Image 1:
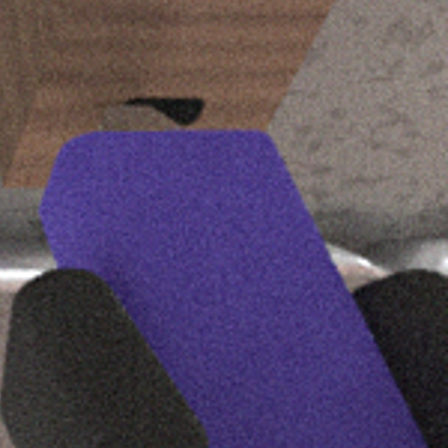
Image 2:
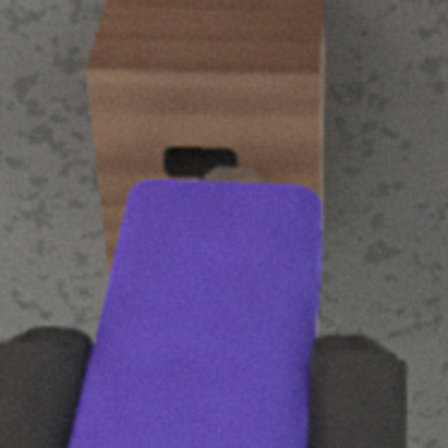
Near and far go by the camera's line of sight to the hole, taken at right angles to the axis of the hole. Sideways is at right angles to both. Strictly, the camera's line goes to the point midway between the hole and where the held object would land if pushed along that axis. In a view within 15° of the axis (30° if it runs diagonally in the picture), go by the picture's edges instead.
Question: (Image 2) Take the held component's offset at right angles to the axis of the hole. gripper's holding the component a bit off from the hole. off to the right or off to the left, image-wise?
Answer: to the right

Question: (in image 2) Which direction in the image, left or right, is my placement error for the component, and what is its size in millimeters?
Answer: Right, 3.2 mm

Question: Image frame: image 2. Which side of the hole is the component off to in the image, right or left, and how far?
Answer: Right, 3.2 mm

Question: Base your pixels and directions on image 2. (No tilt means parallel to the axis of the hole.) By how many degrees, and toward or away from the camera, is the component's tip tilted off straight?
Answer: 3 degrees, toward the camera.
